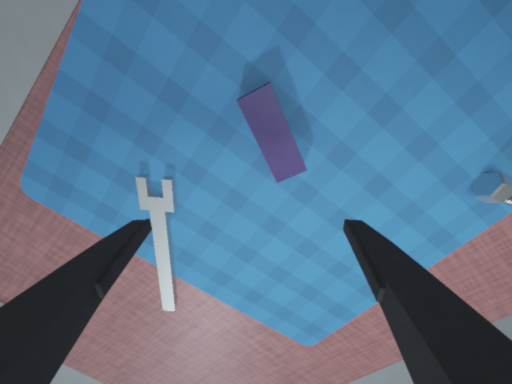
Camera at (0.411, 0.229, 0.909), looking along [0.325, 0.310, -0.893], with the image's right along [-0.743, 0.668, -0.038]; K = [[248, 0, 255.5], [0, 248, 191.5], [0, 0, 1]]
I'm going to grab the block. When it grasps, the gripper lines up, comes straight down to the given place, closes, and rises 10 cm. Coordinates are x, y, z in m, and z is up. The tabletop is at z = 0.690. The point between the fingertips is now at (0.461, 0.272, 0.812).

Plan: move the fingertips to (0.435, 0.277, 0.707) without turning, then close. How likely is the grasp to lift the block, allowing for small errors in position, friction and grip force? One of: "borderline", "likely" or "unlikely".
borderline

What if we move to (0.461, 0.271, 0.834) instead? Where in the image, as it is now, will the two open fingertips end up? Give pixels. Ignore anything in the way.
(126, 254) and (359, 256)

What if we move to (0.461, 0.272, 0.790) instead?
(167, 201) and (332, 201)
